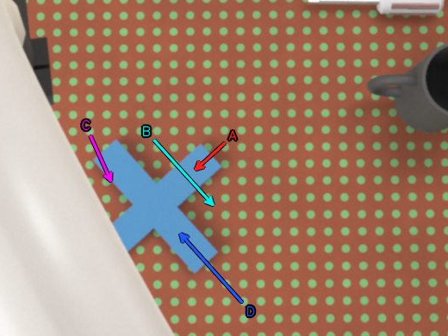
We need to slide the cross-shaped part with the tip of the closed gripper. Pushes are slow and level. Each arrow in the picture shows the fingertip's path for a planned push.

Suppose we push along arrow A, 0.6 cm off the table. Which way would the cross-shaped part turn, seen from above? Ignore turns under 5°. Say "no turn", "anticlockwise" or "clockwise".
no turn
